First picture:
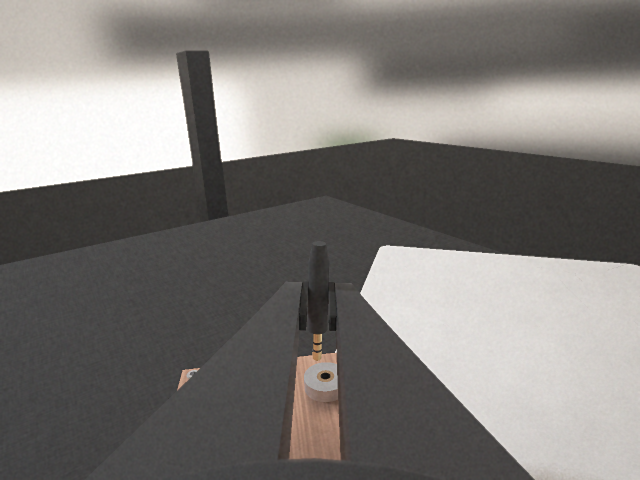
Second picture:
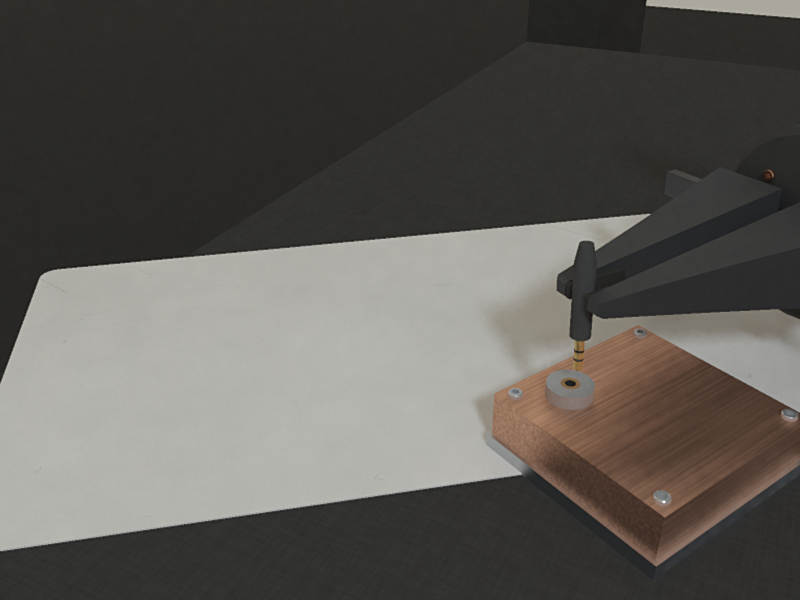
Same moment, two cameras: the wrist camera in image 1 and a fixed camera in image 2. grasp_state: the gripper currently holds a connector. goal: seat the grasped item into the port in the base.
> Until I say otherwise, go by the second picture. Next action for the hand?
Swing the connector's tail end 3° right, pivoting on its tip. Move the connector 2.0 mm left and 2.5 mm away from the camera. Then slide it straight in.
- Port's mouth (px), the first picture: [325, 376]
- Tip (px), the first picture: [316, 358]
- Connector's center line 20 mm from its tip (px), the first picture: [317, 315]
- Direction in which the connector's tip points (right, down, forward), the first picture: [-0.02, 0.94, 0.35]
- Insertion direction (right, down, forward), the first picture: [0.03, 0.93, 0.36]
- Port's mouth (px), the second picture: [570, 383]
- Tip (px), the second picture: [577, 369]
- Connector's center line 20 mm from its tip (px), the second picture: [581, 321]
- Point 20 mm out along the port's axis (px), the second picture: [575, 338]
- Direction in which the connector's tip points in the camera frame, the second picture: [0.04, 0.88, 0.47]
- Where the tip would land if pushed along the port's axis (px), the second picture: [575, 388]
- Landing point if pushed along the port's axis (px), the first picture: [317, 376]

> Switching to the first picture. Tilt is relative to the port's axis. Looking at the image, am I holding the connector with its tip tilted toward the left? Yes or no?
Yes

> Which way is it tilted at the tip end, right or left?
left
